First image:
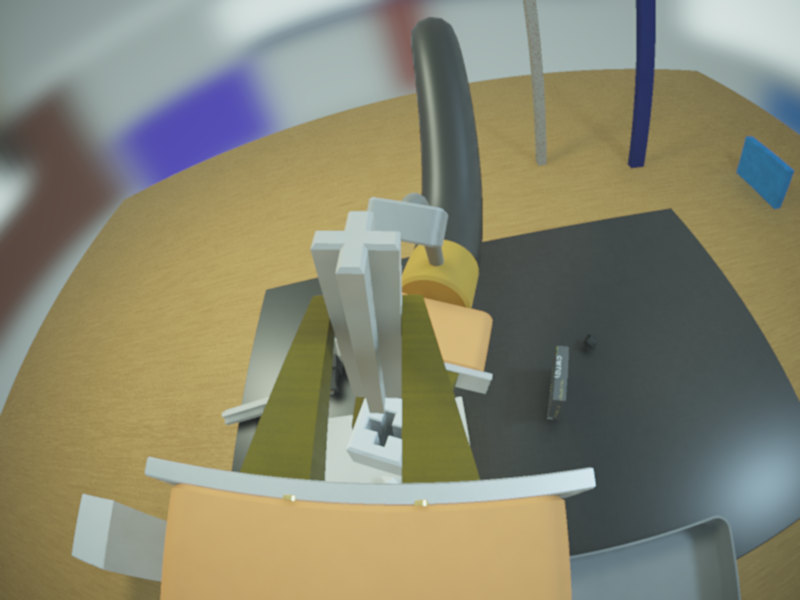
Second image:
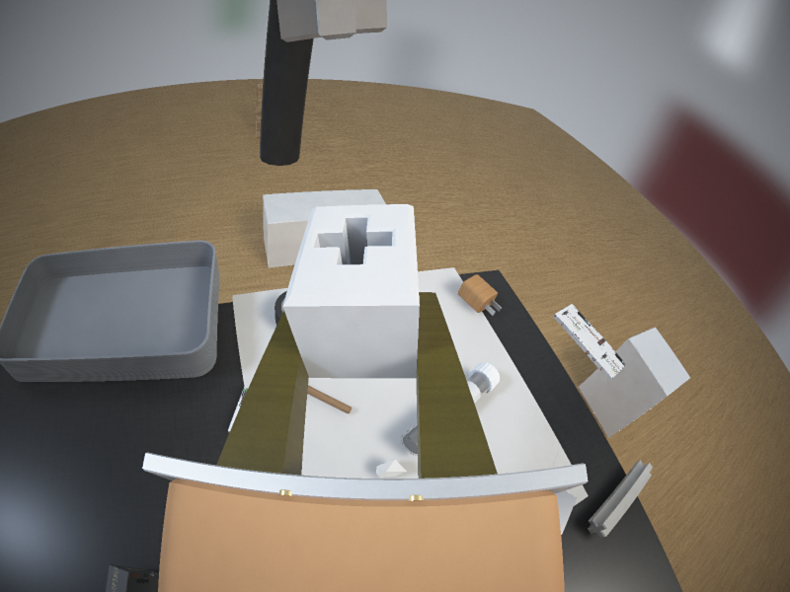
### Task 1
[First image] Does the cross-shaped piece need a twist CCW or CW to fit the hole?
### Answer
It needs a 14° twist CW.
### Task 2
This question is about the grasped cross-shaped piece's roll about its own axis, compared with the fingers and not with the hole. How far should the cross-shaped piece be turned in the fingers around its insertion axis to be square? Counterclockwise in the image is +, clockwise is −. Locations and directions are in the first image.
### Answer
3°
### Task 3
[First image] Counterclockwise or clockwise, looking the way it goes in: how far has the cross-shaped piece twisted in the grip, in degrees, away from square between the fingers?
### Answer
clockwise, 3 degrees
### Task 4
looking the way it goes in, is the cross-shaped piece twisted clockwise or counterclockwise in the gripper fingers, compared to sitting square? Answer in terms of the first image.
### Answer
clockwise
